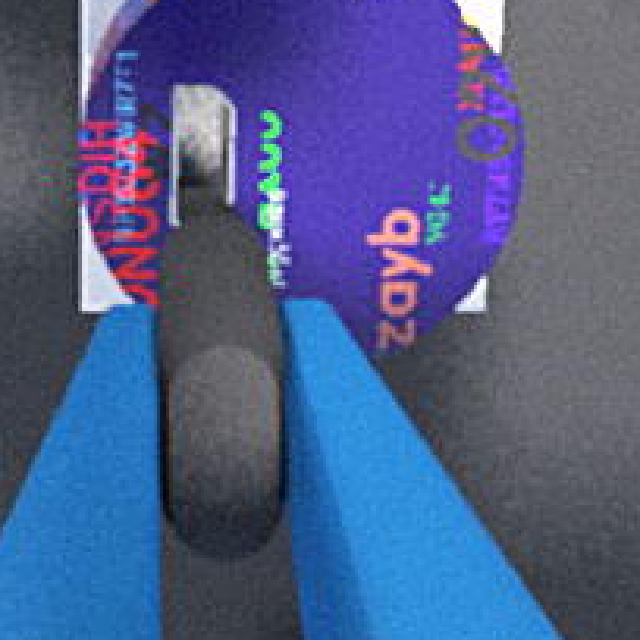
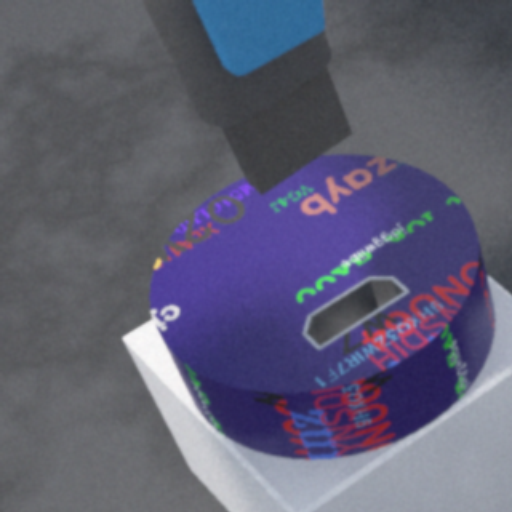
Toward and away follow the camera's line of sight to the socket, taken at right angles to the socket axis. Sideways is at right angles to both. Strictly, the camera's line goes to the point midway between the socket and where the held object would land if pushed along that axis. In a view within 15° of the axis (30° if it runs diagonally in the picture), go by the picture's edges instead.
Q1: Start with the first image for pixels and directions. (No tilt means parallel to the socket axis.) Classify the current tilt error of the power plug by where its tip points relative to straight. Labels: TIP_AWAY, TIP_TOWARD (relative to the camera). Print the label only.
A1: TIP_AWAY
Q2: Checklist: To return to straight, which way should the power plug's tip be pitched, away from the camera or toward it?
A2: The tip should be pitched 4° toward the camera.
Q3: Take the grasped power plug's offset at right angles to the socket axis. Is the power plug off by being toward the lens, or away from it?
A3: Toward the lens, 0.9 mm.
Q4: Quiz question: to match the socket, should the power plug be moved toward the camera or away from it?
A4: Away from it
